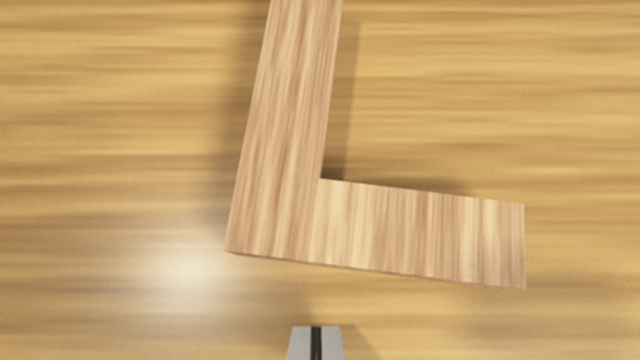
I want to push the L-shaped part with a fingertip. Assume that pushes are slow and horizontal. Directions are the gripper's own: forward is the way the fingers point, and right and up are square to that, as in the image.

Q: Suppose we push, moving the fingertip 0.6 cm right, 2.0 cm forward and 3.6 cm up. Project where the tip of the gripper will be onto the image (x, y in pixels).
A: (331, 228)

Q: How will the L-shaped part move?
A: It slides along with almost no turn.
